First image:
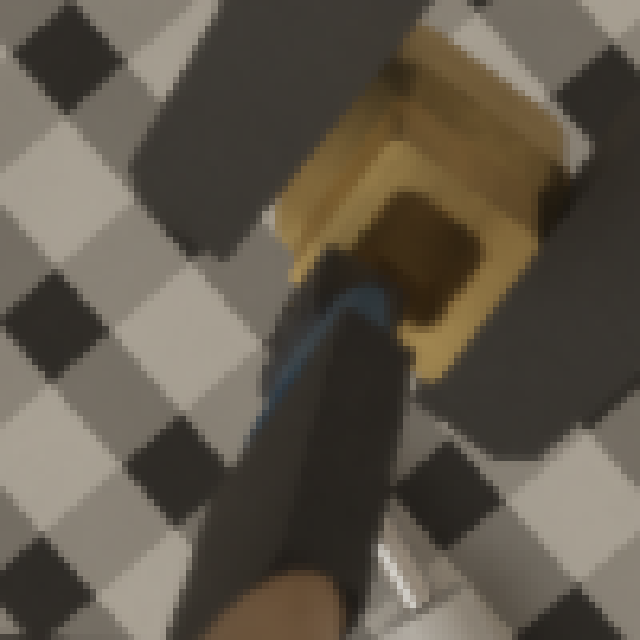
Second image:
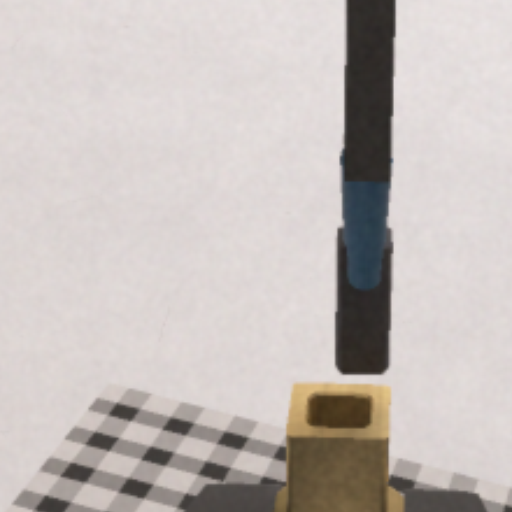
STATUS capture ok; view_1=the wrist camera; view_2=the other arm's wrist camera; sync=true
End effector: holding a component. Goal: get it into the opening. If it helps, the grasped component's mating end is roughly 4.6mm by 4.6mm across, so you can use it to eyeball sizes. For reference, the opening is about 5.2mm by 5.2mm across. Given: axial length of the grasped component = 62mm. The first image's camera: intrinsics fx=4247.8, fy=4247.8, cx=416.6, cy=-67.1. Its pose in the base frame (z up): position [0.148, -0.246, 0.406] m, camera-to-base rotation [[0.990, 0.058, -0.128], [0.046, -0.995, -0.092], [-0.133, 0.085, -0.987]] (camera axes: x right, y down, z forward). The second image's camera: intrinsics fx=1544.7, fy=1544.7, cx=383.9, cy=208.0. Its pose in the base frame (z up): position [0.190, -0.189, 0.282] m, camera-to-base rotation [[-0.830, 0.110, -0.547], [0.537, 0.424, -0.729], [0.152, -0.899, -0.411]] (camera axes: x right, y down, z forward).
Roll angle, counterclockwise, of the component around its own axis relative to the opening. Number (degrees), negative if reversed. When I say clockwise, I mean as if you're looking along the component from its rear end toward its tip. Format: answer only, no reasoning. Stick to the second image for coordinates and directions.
2.7
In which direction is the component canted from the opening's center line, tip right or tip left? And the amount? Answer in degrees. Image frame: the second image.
Left, 0.1°
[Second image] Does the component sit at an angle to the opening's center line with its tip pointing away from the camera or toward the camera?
Toward
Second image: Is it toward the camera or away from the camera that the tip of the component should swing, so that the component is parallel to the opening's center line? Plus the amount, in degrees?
Away, 2.6°
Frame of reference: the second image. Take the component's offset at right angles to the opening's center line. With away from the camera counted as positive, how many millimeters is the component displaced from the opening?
2.8 mm
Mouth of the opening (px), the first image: (414,260)
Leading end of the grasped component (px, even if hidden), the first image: (344,302)
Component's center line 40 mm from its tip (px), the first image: (265,608)
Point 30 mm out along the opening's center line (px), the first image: (391,439)
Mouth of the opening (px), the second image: (339,409)
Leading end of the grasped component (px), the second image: (361,364)
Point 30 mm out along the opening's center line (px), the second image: (344,74)
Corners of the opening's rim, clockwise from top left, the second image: (310,392), (371,394), (369,427), (306,425)
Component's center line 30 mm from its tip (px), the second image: (369,22)
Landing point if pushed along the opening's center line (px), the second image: (361,392)
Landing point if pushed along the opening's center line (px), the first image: (347,287)
